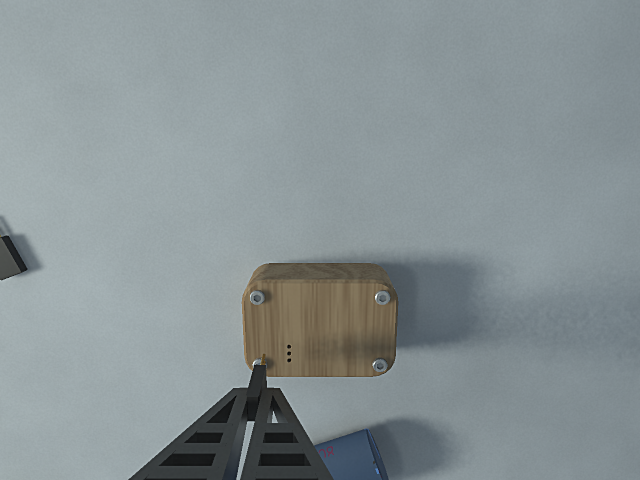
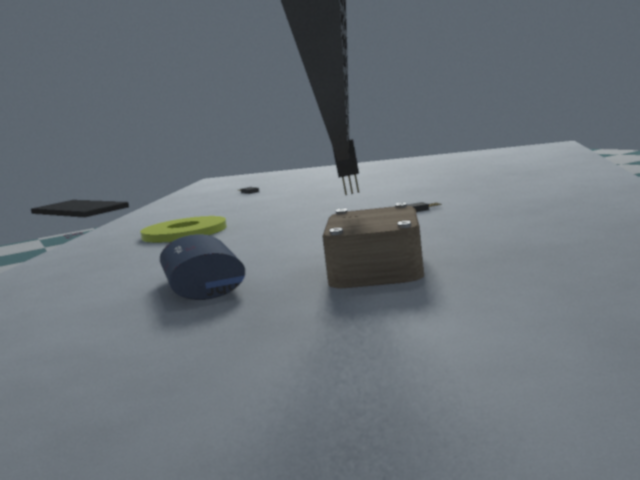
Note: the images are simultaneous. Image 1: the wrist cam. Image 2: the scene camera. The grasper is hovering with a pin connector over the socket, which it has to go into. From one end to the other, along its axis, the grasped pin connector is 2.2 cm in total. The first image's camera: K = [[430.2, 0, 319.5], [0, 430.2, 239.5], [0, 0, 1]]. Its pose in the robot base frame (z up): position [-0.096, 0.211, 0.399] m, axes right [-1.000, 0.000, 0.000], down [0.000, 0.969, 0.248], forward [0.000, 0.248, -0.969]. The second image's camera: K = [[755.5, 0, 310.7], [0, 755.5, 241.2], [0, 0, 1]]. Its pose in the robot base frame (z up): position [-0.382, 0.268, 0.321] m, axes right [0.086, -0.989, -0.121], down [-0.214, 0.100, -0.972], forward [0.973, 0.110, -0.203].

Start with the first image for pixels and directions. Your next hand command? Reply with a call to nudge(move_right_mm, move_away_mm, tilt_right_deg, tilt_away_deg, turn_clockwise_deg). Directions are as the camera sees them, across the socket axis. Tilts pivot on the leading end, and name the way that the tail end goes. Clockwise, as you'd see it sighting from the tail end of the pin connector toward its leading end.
nudge(7.5, 0.1, 0, -4, 0)
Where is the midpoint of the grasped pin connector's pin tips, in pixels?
[264, 361]
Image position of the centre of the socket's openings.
[289, 353]
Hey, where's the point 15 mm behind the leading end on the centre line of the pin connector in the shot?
[257, 392]
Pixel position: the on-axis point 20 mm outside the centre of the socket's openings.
[284, 388]
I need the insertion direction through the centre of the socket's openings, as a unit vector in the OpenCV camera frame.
[0.00, -0.25, 0.97]
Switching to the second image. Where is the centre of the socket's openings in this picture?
[350, 217]
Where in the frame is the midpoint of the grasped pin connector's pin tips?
[352, 194]
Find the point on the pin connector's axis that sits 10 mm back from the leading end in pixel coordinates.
[347, 169]
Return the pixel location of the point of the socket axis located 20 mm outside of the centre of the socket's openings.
[344, 167]
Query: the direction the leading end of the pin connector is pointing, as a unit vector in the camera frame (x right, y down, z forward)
[0.19, 0.97, 0.18]
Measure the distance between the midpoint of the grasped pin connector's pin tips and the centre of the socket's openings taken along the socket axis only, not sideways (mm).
7.9
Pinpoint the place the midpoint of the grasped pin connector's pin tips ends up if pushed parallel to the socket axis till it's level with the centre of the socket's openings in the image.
[354, 213]
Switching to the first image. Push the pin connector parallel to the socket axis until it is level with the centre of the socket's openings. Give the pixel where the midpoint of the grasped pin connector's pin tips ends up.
[267, 349]
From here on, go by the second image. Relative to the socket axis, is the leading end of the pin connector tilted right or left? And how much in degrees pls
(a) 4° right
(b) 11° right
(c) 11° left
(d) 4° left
a
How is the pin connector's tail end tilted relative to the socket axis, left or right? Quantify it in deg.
4° left
